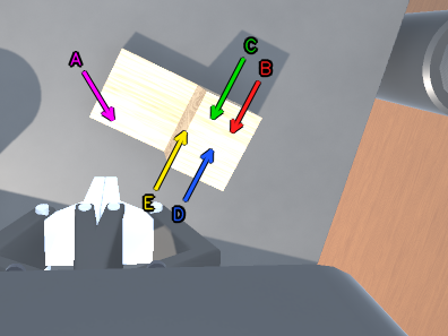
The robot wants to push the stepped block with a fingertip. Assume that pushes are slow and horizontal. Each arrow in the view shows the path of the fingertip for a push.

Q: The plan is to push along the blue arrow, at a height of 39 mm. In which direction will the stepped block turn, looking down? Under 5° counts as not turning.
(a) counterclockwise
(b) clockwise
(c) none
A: a
